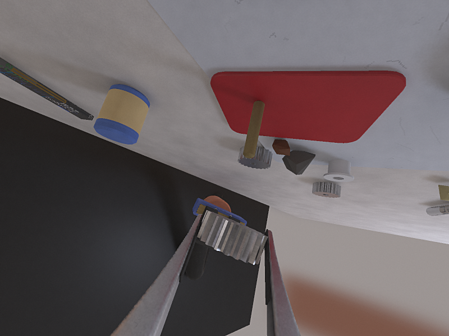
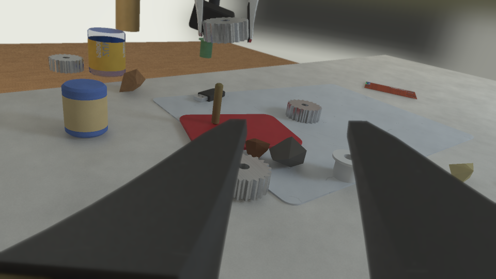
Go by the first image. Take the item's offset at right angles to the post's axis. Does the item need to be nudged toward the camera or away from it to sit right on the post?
Toward it
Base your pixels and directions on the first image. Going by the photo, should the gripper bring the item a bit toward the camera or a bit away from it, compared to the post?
A bit toward the camera, 4 mm.
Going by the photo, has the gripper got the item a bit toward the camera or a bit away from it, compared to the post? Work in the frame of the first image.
A bit away from the camera, 4 mm.
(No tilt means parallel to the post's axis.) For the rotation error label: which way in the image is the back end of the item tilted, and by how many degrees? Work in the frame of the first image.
Left, 10°
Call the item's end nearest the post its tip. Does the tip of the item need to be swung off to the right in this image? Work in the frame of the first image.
No.
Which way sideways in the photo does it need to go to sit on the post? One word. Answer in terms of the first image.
left
